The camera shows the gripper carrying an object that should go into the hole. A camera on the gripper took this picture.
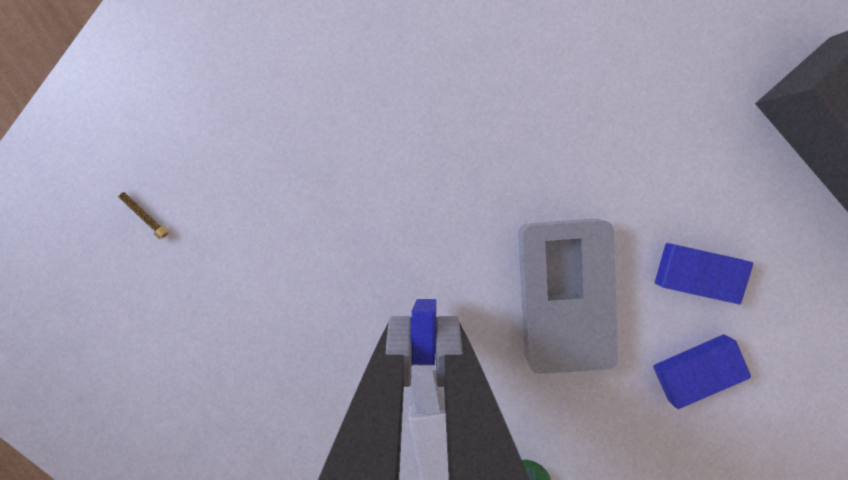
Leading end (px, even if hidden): [426, 321]
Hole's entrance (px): [564, 269]
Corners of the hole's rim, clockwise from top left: [545, 240], [581, 238], [583, 298], [547, 300]
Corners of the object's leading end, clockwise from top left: [418, 300], [434, 300], [434, 341], [418, 341]
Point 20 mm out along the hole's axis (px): [582, 282]
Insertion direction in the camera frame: [0.03, -0.12, 0.99]
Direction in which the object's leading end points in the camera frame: [0.04, -0.01, 1.00]
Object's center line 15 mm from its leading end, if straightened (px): [425, 335]
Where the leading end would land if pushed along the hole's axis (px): [426, 319]

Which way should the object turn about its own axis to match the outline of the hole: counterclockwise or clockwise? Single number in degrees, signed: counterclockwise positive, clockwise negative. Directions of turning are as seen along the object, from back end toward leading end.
4

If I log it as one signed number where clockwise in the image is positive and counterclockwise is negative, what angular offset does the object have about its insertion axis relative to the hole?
4°

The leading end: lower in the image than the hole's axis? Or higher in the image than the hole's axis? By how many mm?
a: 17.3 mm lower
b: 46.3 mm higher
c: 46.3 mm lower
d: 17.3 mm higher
a

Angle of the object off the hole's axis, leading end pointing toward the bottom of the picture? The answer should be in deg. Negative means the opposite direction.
6
